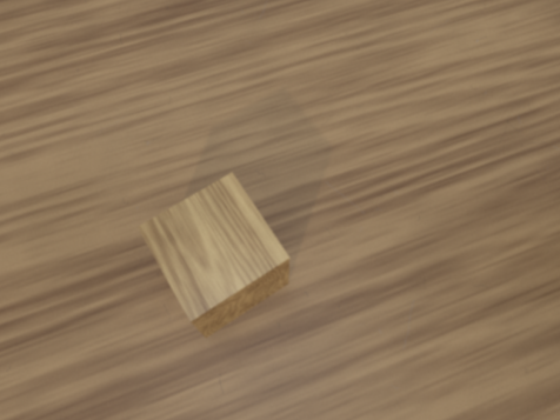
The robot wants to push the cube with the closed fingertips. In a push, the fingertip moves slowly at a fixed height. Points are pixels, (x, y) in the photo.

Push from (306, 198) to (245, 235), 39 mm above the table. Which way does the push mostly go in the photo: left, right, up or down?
left

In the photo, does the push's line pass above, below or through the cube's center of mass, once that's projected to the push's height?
Through it

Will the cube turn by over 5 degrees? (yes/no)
no
